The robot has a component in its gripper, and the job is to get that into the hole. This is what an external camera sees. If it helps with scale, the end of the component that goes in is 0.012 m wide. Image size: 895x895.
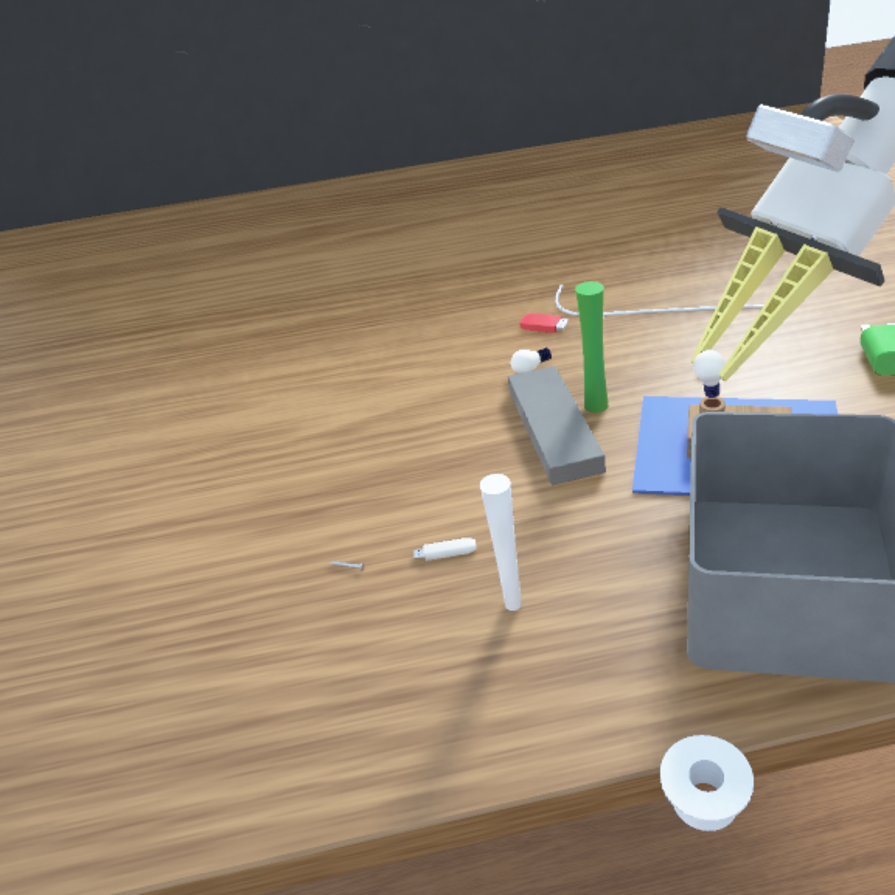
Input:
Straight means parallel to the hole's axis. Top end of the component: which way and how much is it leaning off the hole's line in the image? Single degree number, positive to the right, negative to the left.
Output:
-6°
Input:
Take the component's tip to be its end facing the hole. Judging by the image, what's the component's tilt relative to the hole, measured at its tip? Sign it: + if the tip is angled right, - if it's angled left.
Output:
6°
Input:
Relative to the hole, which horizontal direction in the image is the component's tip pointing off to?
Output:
Right
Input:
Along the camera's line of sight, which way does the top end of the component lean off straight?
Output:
Toward the camera
